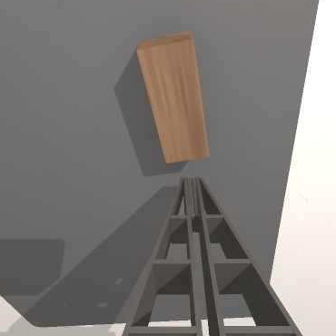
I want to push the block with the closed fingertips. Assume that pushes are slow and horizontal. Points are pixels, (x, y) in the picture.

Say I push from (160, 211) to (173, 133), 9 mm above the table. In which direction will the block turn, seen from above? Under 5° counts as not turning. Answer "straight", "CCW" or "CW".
straight

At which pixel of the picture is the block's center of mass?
(177, 102)
